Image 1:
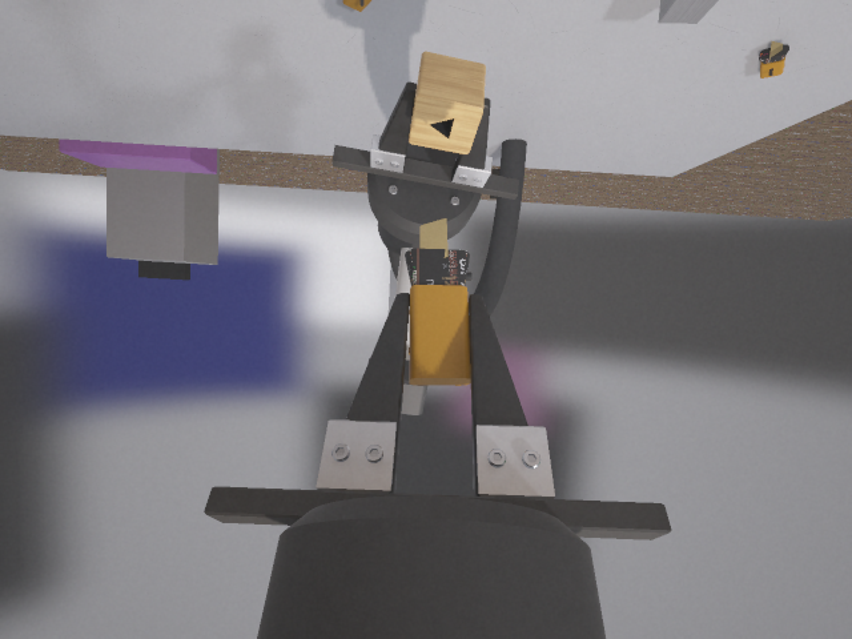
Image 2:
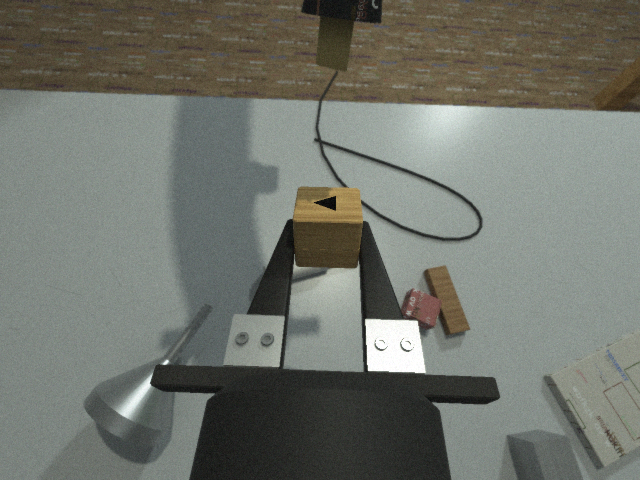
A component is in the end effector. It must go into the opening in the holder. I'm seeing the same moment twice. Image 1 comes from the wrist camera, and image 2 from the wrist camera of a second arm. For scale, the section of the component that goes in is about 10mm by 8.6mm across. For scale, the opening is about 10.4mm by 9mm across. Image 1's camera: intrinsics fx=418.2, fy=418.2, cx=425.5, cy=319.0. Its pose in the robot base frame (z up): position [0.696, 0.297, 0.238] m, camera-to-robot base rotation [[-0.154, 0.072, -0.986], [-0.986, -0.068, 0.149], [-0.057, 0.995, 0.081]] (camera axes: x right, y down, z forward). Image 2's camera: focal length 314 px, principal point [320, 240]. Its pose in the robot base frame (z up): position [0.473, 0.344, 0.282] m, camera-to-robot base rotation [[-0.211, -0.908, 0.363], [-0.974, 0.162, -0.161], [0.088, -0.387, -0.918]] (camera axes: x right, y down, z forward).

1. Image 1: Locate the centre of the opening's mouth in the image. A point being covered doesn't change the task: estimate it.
[444, 127]
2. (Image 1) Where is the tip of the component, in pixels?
[436, 225]
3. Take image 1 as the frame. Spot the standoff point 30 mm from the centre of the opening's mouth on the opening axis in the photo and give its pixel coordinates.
[437, 189]
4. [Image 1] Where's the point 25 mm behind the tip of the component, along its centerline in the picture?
[438, 291]
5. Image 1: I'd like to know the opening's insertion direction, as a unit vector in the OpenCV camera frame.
[0.10, -0.92, 0.38]
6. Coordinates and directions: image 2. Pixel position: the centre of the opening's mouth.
[328, 202]
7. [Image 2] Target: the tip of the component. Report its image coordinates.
[335, 67]
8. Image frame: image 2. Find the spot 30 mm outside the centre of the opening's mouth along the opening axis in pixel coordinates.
[330, 125]
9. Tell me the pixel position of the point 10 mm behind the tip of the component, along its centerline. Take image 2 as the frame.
[340, 26]
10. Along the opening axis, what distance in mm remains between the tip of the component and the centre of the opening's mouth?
46.6 mm
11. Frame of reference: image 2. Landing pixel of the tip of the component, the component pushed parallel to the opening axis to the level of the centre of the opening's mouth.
[330, 200]
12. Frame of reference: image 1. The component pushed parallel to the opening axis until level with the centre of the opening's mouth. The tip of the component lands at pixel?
[447, 124]
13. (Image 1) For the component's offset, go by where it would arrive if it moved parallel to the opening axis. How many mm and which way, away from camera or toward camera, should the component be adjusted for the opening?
1.4 mm away from the camera.
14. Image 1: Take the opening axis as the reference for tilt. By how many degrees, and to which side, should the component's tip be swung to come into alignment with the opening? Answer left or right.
6.2 degrees, right
